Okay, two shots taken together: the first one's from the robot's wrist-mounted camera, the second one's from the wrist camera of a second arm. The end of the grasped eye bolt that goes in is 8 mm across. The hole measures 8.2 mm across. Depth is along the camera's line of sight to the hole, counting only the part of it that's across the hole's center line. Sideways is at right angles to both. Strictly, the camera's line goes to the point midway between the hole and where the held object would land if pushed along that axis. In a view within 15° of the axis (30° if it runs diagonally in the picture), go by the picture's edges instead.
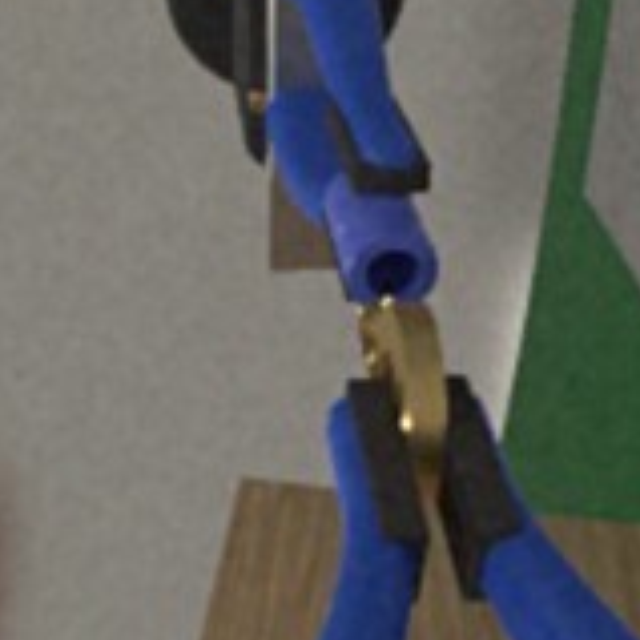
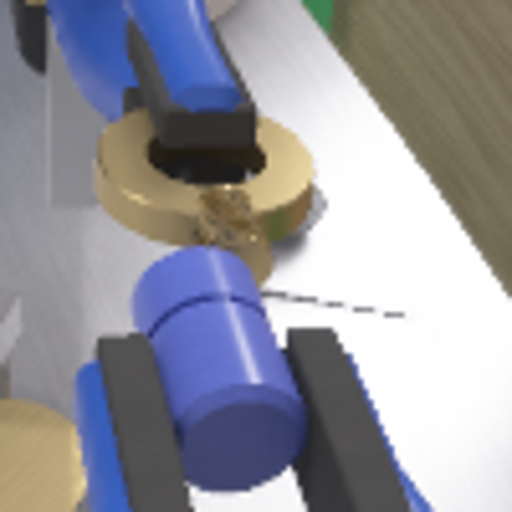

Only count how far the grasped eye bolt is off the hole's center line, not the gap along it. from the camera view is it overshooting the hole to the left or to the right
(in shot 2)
to the right
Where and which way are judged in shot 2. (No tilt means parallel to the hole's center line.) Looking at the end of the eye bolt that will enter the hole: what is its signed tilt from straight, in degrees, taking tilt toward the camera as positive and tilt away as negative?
-2°
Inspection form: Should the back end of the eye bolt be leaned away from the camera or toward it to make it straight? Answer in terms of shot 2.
The back end should be leaned 2° away from the camera.
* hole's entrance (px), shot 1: (393, 274)
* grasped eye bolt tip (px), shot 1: (384, 320)
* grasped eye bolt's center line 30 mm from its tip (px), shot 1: (417, 458)
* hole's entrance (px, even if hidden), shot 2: (193, 298)
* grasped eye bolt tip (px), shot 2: (240, 269)
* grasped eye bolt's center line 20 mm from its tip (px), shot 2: (204, 171)
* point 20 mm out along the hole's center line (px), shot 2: (161, 201)
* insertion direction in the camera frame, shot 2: [0.05, 0.65, -0.76]
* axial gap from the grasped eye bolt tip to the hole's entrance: 3.1 mm
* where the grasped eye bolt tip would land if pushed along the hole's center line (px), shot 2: (246, 285)
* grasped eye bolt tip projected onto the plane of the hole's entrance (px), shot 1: (380, 308)
